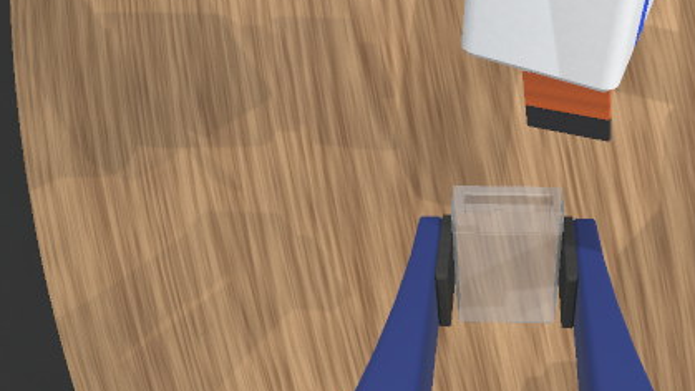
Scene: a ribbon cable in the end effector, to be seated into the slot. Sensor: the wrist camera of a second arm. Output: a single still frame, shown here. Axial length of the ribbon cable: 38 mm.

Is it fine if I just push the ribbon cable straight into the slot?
Not yet. Tilt the ribbon cable's back end 6 degrees right, pivoting on its leading end. Turn it 25 degrees counterclockwise, as seen from its back end. Move the ribbon cable 9.3 mm left. Then guide it straight in.
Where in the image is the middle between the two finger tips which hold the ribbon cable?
(569, 21)
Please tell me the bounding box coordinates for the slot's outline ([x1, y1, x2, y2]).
[464, 193, 551, 203]
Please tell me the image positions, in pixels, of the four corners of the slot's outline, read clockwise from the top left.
(465, 193), (550, 194), (551, 203), (464, 202)
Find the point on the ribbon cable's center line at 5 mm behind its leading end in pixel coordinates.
(567, 104)
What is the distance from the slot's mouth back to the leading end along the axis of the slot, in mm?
14.9 mm
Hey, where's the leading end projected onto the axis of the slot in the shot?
(508, 127)
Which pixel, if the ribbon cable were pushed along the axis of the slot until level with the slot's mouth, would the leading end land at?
(562, 203)
